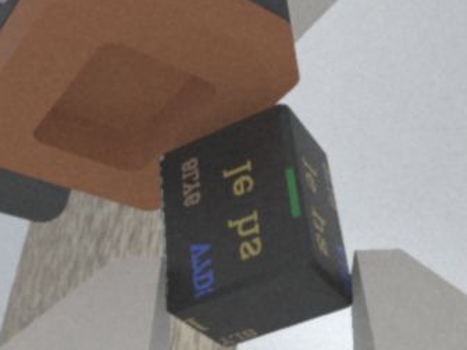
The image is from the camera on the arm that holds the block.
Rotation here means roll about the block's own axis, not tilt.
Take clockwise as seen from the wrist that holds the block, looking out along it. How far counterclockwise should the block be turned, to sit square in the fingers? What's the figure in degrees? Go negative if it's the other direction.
-27

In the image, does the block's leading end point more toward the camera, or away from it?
away
